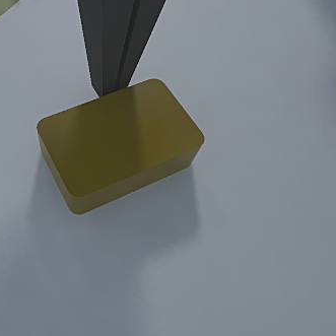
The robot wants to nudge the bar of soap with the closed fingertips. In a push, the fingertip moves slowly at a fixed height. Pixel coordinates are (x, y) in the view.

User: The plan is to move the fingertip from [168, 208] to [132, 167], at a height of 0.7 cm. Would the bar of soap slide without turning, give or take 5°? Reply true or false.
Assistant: true
